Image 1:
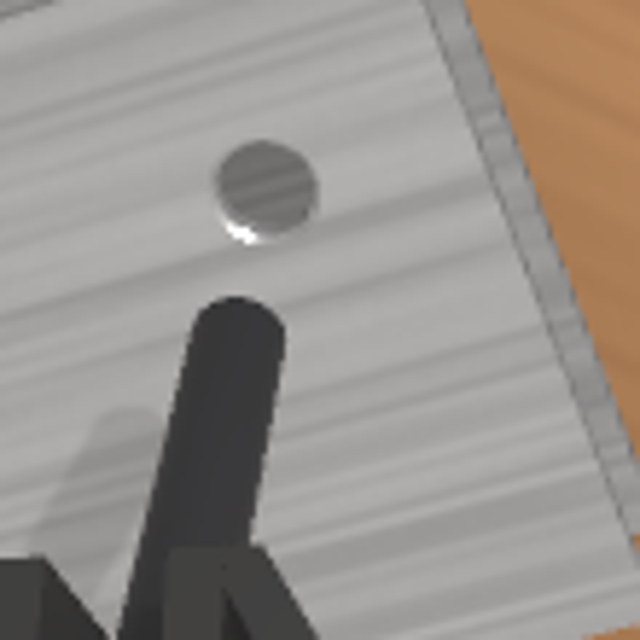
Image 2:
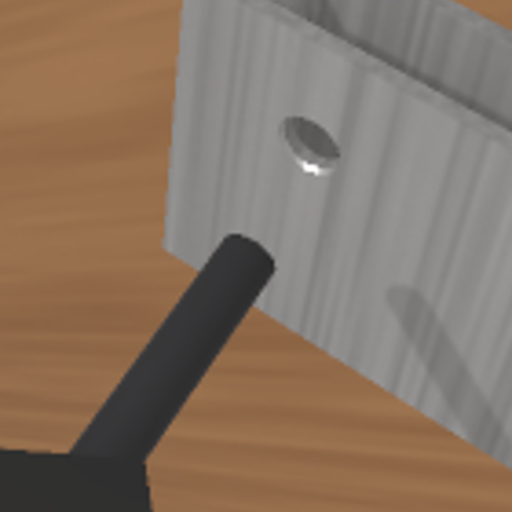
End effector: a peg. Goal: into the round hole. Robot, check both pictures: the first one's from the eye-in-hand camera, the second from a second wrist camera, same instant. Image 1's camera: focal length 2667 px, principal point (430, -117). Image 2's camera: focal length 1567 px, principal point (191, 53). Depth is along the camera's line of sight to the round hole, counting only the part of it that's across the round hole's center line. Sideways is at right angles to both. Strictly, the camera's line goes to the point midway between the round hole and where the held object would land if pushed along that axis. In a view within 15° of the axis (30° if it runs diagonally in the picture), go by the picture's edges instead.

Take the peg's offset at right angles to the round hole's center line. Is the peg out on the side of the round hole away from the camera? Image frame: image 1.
Yes
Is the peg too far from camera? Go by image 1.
Yes
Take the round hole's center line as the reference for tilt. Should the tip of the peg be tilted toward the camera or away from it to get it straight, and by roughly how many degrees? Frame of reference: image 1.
Away from the camera, 4.2°
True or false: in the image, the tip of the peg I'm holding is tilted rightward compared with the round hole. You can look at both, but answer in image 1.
False
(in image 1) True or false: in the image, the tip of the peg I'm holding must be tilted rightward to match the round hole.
True
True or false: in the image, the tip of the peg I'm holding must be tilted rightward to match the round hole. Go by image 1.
True
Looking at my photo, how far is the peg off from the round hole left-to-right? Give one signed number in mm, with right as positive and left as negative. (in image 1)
+1.0 mm
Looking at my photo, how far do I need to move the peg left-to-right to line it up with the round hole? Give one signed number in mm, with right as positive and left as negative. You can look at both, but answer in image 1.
-1.0 mm
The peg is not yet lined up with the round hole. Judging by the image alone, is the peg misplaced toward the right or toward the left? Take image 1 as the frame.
Toward the right
